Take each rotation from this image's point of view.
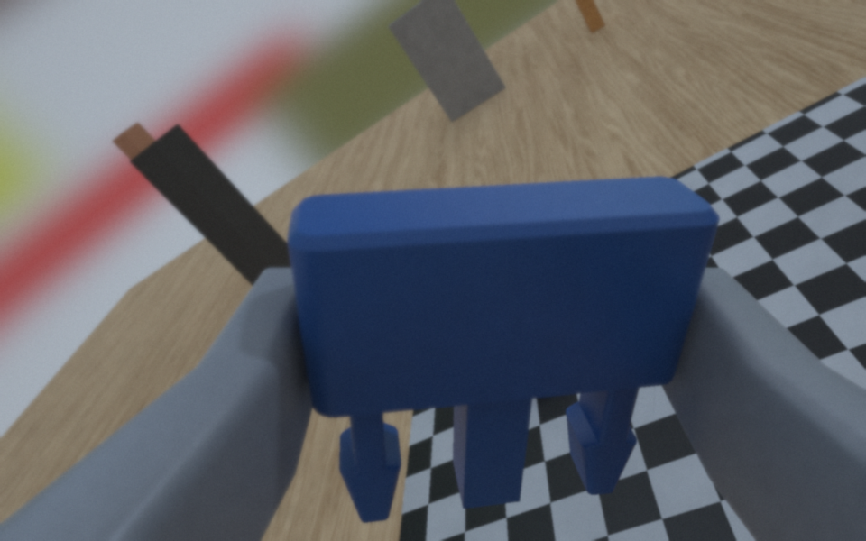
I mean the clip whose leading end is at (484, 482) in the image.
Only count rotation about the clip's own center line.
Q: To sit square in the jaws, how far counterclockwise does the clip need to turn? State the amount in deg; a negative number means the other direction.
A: -7.8

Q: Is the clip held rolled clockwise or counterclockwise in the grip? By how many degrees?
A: 7.8 degrees counterclockwise
